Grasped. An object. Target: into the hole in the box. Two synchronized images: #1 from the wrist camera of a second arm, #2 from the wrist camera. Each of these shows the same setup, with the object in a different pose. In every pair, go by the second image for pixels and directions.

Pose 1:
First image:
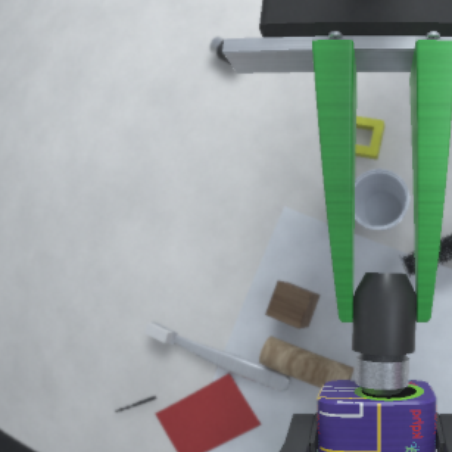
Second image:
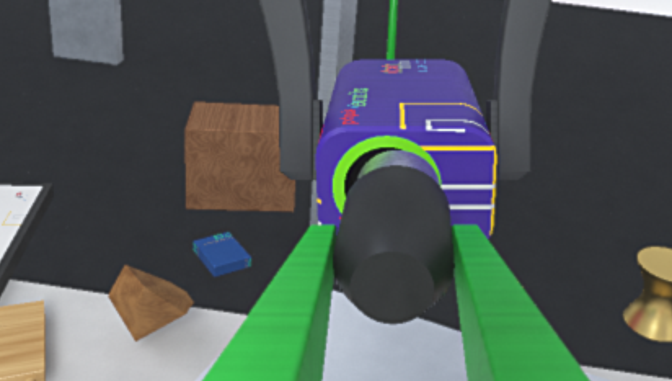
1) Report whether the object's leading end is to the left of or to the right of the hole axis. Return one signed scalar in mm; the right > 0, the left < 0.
2.4
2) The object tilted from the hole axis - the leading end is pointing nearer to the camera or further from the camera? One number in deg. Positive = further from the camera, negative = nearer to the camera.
-2
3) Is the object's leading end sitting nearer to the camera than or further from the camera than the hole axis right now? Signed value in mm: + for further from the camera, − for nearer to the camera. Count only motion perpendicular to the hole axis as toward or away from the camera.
-0.9
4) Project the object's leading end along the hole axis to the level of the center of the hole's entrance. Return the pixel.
(398, 183)
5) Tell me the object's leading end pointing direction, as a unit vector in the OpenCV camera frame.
[0.03, -0.35, 0.94]

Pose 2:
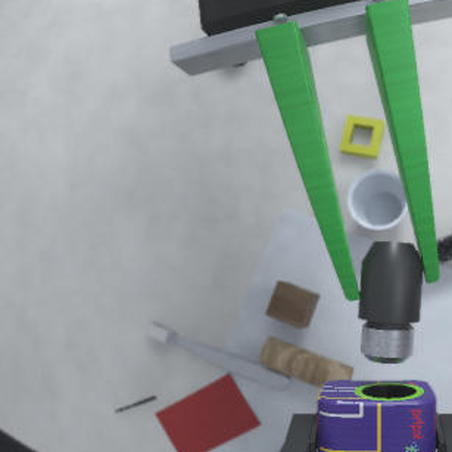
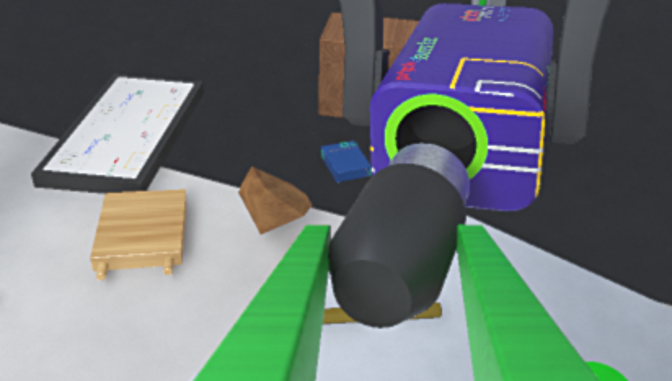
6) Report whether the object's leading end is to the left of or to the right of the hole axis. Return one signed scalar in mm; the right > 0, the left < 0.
1.5
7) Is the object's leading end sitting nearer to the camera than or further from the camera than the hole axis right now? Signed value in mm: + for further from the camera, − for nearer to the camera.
1.8
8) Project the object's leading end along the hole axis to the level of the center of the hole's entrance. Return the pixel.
(439, 152)
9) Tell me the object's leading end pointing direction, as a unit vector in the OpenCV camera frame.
[0.29, -0.43, 0.86]
